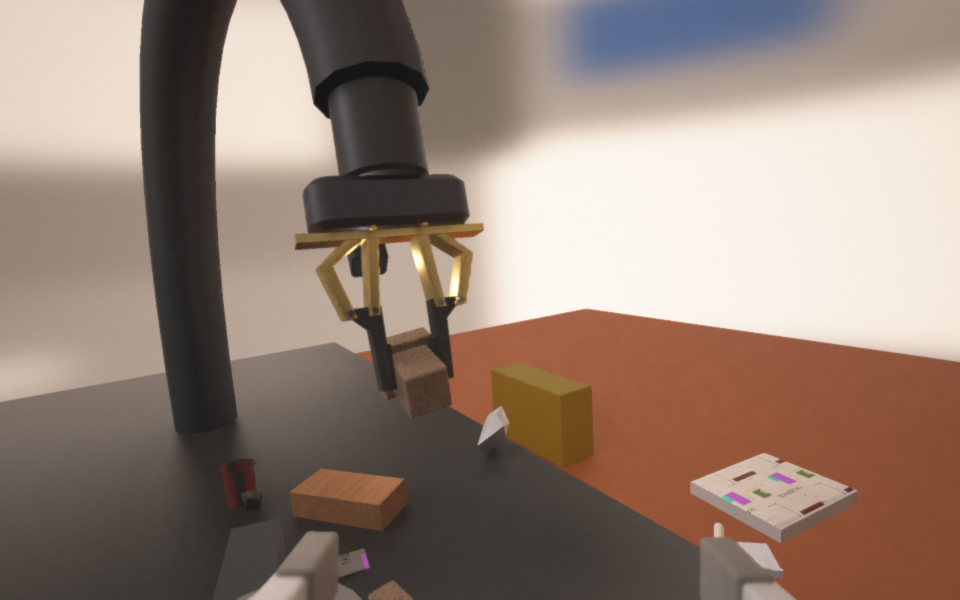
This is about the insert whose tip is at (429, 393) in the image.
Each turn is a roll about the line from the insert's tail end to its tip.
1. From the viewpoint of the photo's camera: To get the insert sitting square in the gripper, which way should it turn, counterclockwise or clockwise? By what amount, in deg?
8 degrees clockwise
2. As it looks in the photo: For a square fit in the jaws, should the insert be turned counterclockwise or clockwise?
clockwise
